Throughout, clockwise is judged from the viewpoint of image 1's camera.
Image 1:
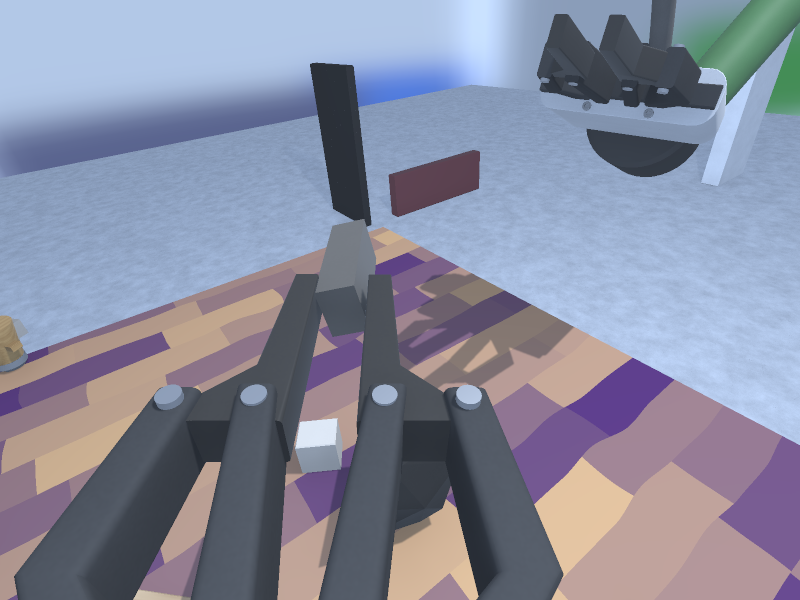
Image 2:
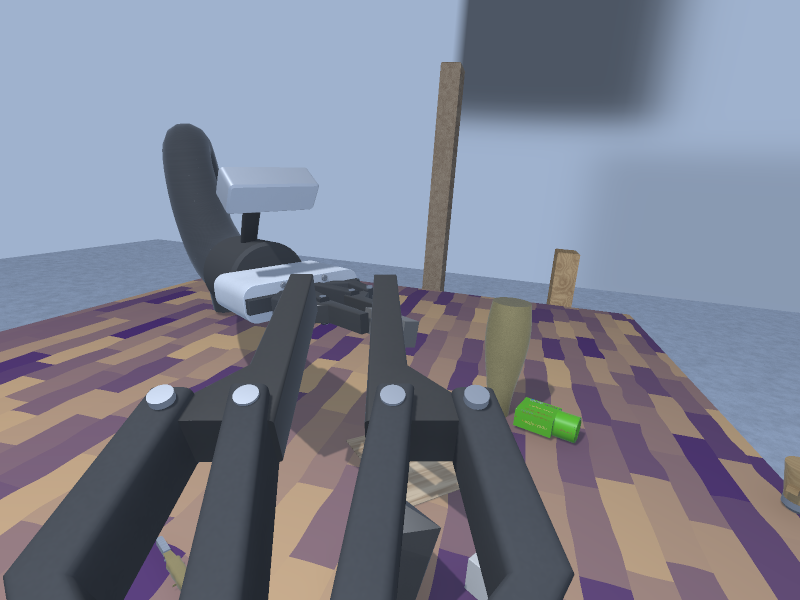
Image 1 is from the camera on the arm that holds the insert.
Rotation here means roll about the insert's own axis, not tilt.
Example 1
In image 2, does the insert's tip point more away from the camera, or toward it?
Toward
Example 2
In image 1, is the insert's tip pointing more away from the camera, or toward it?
Away
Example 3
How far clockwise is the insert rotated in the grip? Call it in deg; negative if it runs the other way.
-14
